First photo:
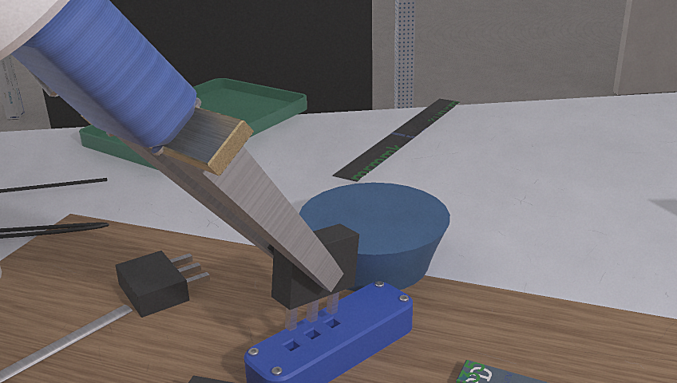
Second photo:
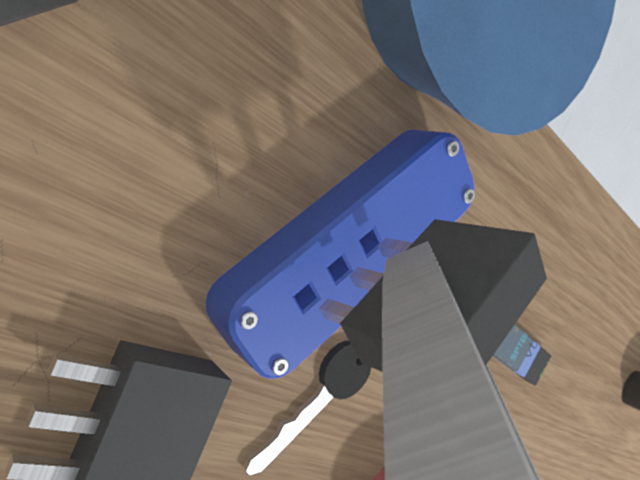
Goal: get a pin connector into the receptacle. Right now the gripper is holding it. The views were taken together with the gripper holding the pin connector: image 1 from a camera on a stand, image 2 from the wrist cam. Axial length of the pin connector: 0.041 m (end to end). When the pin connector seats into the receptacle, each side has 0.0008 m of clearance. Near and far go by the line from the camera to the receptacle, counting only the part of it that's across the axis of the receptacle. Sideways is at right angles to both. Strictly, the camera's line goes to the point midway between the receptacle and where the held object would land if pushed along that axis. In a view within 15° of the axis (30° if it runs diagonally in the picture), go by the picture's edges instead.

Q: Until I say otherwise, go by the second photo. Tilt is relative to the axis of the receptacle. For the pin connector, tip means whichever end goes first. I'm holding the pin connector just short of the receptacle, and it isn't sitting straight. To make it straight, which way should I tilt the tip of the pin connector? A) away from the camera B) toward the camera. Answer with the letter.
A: A

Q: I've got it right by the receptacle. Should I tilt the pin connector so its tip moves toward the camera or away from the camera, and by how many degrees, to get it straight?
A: Tip away from the camera, 4°

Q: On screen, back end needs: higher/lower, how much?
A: Lower, 6°
